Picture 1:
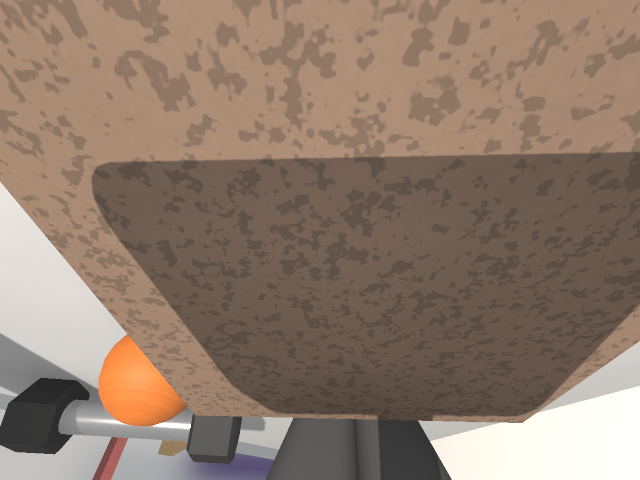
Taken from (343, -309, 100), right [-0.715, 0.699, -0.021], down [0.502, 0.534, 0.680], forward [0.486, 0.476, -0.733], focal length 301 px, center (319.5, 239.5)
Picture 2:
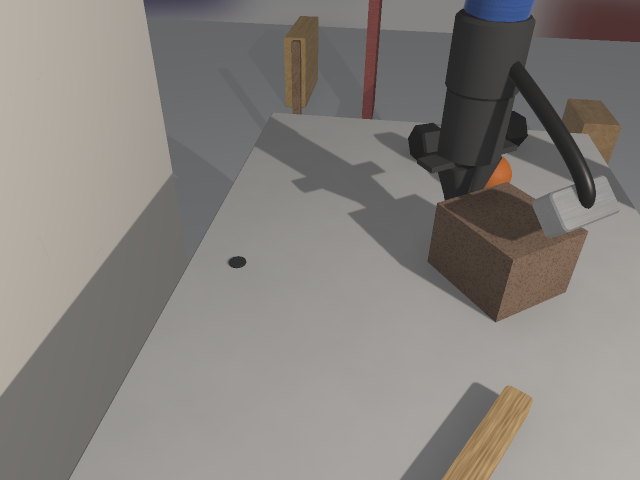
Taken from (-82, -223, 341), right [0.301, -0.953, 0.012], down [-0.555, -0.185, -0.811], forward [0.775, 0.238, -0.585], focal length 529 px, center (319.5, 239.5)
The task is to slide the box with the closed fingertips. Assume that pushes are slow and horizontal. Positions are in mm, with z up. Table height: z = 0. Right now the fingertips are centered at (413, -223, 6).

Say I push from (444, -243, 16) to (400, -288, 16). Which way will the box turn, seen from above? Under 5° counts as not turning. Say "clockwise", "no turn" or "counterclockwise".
clockwise
